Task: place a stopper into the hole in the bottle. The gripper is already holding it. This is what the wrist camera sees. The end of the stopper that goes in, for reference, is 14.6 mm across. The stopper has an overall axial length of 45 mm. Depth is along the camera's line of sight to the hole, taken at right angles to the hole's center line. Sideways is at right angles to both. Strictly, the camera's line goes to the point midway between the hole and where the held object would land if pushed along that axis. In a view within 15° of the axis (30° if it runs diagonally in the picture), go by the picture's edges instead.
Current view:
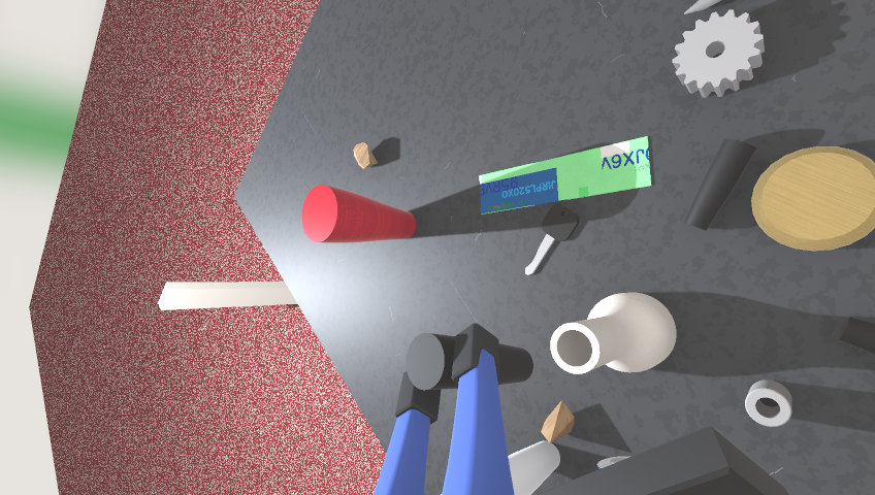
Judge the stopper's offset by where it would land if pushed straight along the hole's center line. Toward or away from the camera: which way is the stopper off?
Away from the camera

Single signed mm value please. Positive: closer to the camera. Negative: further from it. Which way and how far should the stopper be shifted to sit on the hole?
1.7

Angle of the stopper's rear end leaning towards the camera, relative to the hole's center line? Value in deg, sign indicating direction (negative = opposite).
-4

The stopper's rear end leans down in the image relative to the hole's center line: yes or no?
No

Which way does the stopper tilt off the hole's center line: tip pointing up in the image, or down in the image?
Down

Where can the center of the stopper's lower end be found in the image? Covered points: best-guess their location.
(519, 364)

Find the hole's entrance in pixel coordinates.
(574, 348)

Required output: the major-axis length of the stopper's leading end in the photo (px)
34

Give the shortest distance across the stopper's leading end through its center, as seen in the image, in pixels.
28

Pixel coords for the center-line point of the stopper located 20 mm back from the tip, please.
(481, 363)

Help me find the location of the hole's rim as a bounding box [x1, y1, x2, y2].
[556, 329, 592, 366]

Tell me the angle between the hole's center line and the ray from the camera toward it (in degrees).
23

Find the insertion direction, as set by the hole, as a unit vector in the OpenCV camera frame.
[0.63, 0.05, 0.77]

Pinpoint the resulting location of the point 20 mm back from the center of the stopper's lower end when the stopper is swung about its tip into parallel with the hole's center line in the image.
(488, 374)

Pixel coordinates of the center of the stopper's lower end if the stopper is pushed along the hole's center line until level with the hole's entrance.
(570, 349)

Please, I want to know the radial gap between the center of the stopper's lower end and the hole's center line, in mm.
1.7
